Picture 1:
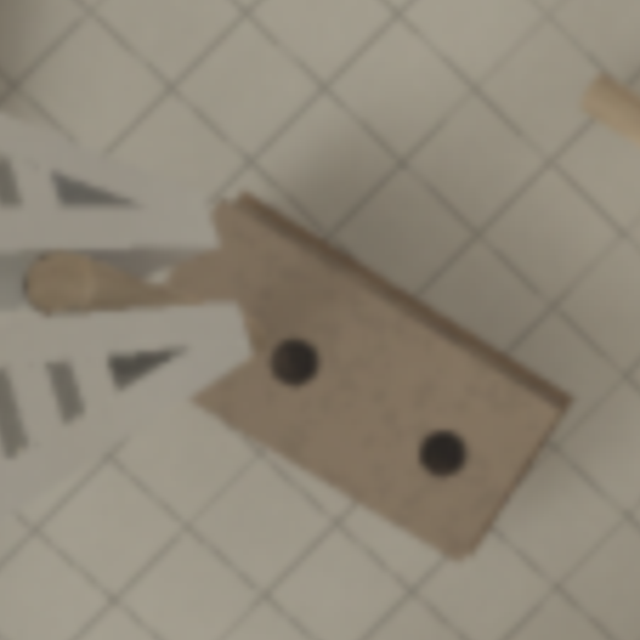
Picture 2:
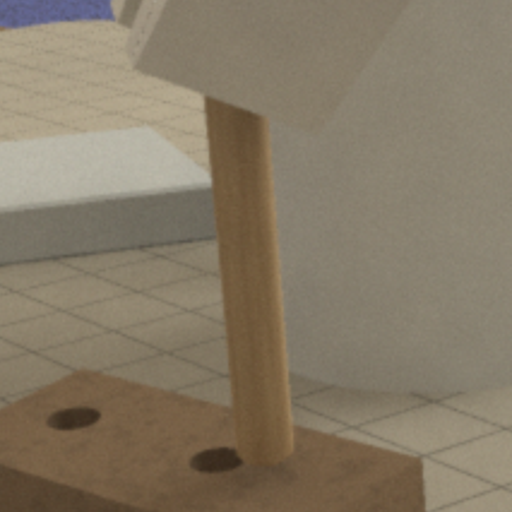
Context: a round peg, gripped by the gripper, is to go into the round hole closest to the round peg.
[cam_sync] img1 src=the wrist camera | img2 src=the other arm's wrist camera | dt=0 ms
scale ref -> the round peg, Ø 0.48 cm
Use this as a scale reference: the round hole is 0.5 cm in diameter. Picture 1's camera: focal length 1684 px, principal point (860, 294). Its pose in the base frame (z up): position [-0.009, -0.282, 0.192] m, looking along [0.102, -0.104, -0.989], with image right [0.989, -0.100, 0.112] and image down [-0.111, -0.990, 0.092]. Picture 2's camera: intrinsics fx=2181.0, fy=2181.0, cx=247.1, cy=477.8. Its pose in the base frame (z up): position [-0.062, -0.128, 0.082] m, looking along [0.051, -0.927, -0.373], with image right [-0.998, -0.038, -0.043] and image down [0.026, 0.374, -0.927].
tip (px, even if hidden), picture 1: (244, 340)
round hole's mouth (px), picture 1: (294, 362)
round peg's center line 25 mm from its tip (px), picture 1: (174, 319)
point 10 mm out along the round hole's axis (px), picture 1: (277, 368)
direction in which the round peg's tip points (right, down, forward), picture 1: [-0.12, 0.10, 0.99]
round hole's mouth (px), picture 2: (217, 460)
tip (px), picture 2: (265, 453)
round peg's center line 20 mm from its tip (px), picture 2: (247, 240)
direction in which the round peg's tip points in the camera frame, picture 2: [0.08, 0.84, 0.54]
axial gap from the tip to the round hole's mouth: 2 mm
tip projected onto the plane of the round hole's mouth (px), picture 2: (267, 470)
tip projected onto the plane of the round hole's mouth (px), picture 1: (247, 339)
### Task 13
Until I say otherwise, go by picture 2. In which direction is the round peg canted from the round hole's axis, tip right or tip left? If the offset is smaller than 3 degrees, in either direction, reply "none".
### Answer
none
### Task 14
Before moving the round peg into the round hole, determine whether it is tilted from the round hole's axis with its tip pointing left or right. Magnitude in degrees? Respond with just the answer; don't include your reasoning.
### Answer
1 degree left
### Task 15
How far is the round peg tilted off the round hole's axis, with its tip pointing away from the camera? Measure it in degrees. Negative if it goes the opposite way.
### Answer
7
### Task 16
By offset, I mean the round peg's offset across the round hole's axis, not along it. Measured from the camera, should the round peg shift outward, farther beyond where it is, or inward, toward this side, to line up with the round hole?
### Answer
Outward
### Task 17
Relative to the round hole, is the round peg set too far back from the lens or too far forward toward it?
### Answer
Too far forward toward the lens, 3 mm.
